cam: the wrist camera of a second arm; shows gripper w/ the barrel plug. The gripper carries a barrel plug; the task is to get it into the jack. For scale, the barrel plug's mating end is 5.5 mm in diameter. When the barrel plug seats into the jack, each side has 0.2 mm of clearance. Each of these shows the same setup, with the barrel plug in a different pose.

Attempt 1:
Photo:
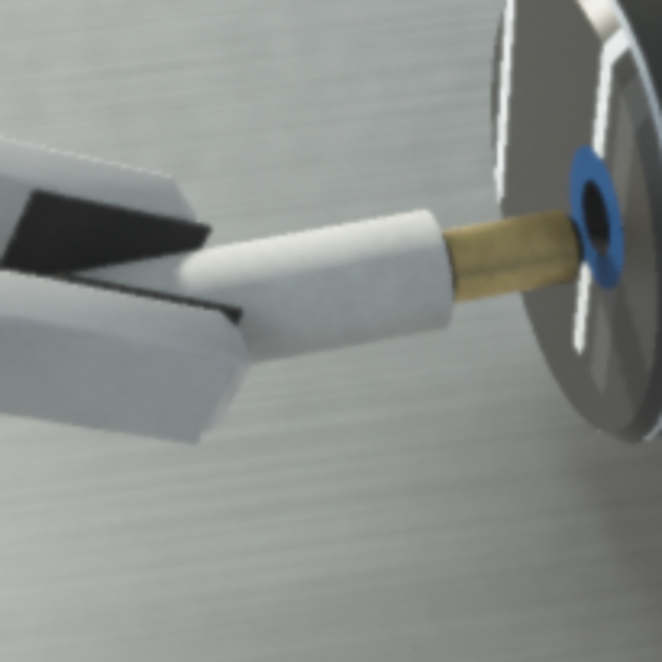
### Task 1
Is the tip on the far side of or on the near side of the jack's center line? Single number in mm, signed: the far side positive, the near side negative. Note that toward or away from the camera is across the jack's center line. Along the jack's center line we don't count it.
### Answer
+0.9
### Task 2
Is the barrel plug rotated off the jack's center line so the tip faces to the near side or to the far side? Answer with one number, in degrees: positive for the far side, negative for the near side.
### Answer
+1
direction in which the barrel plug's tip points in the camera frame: [0.97, -0.19, 0.16]

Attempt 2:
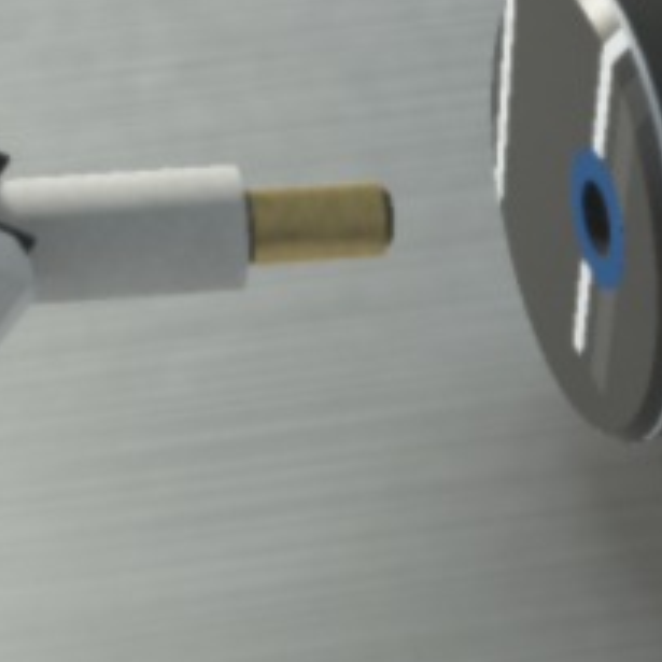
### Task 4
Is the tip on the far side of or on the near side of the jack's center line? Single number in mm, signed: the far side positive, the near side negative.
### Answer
-2.2
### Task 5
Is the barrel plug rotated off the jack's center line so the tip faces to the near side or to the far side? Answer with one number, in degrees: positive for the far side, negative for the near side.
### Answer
-1
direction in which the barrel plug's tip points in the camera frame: [0.99, -0.08, 0.14]

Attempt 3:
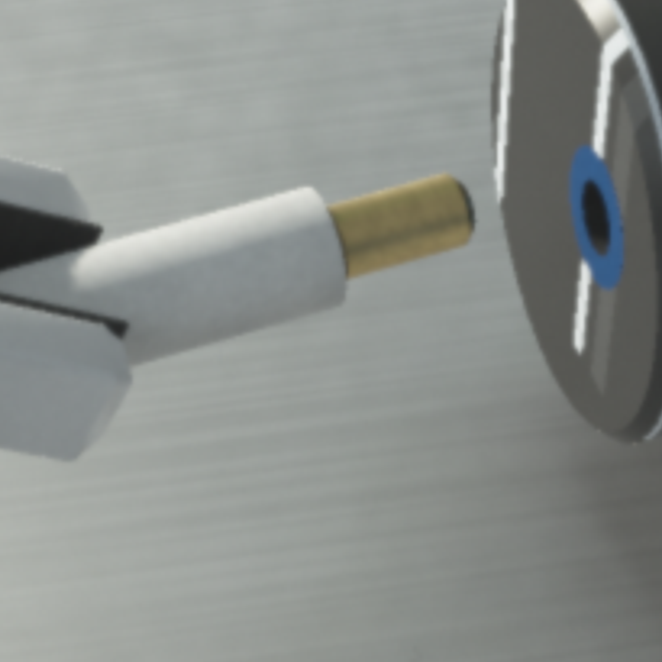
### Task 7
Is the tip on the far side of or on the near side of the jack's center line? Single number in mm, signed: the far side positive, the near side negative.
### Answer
-2.4
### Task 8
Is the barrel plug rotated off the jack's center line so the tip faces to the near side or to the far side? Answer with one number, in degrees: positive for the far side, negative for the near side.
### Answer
+4
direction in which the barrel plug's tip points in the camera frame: [0.94, -0.28, 0.20]

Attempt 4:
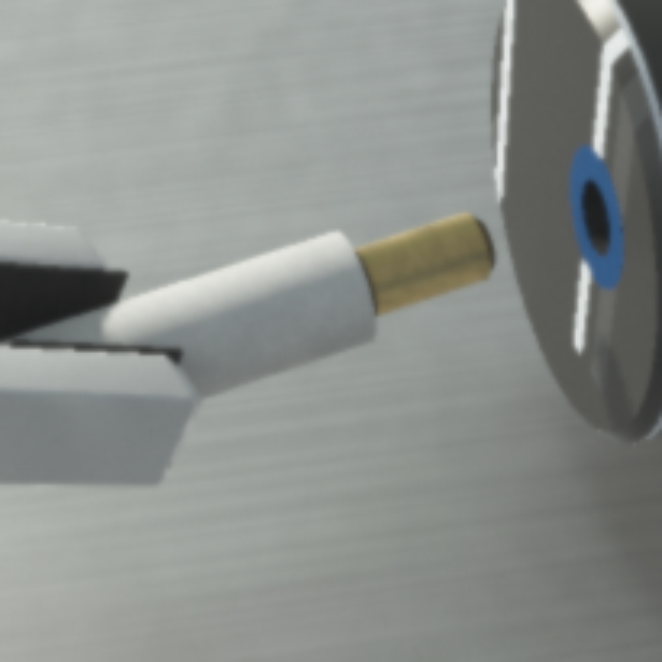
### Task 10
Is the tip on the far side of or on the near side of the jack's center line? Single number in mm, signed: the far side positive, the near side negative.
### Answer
+7.3
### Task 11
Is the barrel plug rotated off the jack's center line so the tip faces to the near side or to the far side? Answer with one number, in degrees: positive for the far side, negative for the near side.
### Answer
+2
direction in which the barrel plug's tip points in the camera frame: [0.93, -0.32, 0.17]

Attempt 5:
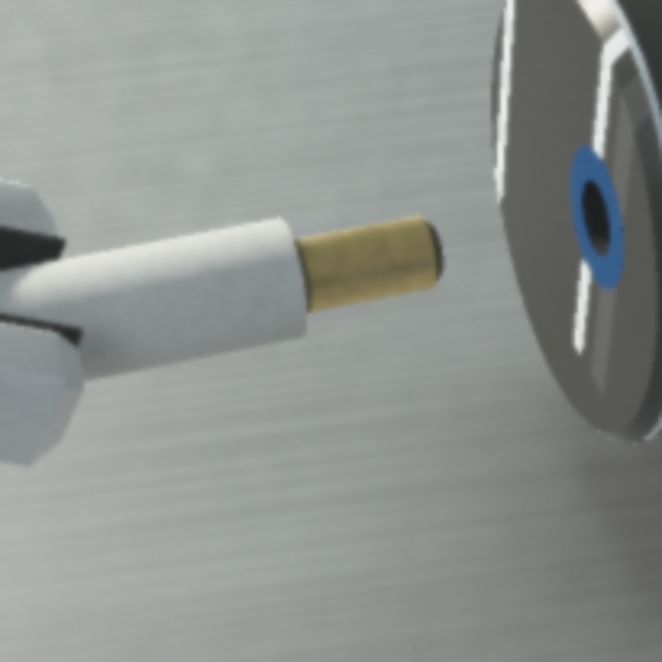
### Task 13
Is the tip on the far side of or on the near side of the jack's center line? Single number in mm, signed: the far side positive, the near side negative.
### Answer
0.0
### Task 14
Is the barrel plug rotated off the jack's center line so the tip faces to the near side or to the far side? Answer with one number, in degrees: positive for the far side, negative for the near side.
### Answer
0
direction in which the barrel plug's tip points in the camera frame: [0.97, -0.20, 0.15]

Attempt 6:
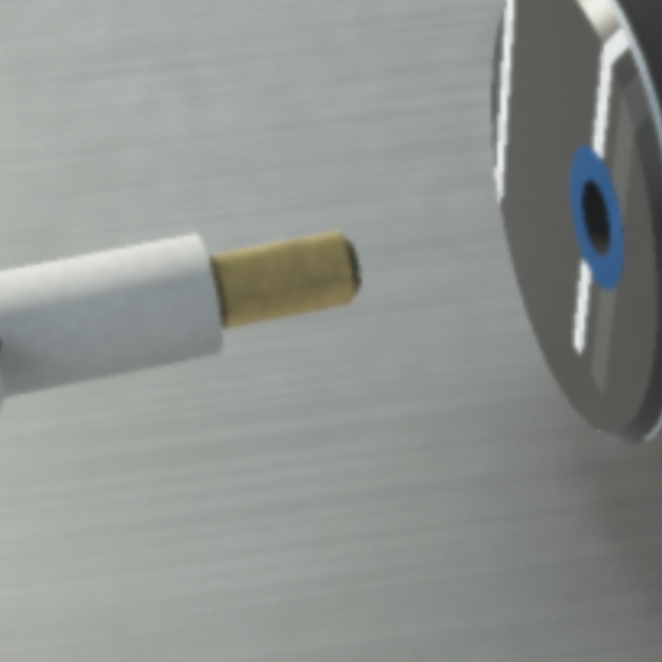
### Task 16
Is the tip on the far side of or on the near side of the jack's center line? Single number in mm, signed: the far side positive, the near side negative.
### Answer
+0.1
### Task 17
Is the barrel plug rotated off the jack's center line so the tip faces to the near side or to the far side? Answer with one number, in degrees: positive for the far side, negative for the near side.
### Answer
0
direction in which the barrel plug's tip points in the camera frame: [0.97, -0.20, 0.15]

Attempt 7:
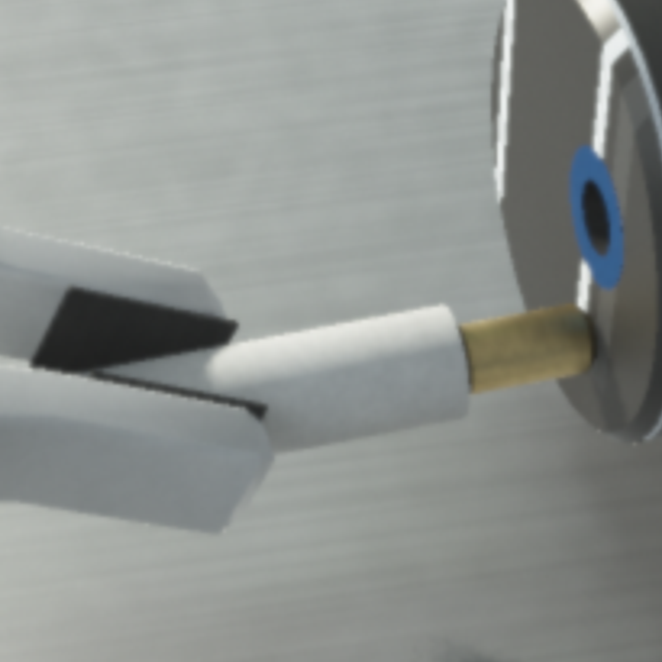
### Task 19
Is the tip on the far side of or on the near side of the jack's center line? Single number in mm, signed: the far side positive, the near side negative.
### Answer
+6.3
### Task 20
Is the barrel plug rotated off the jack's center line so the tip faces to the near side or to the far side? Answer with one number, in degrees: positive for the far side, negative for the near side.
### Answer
-1
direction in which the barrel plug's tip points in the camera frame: [0.97, -0.19, 0.13]

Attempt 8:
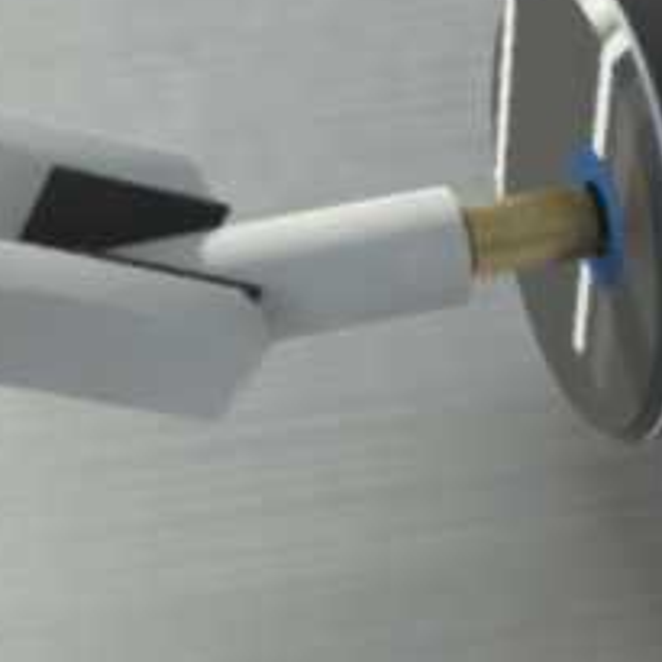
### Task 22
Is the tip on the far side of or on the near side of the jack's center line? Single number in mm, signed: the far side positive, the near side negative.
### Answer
0.0
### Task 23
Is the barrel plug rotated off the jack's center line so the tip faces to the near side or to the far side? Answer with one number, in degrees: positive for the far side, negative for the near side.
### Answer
0
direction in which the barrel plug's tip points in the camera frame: [0.97, -0.20, 0.15]
